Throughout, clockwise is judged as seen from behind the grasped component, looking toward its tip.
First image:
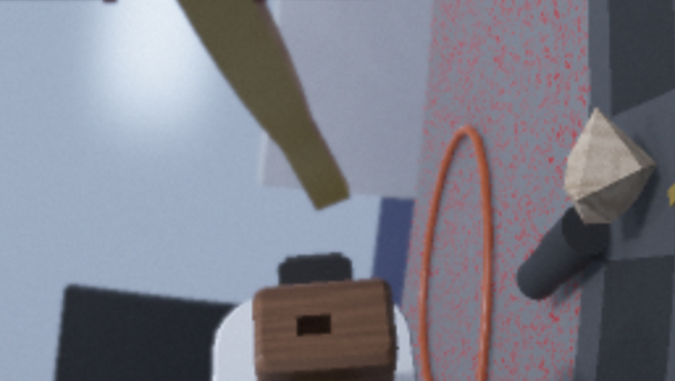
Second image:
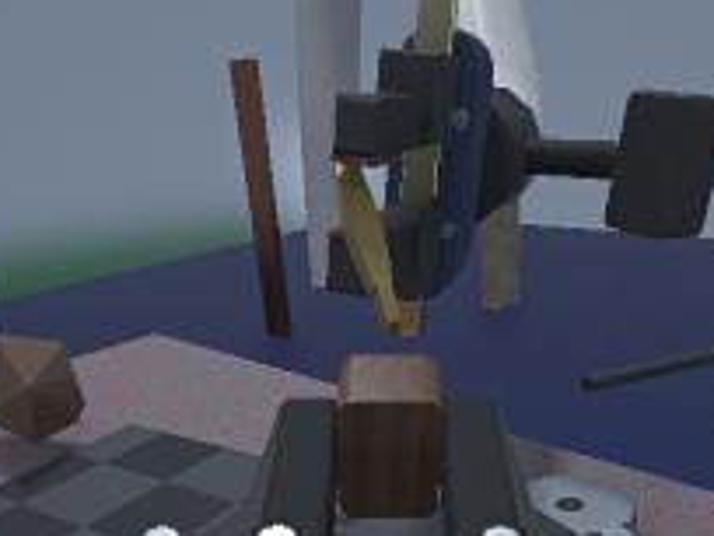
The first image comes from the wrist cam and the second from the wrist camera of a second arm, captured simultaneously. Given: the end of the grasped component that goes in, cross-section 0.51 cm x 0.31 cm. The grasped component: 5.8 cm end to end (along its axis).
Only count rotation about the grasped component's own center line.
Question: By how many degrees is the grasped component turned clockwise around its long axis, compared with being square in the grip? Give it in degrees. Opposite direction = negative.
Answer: 9

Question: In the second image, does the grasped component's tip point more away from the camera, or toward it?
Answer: Toward
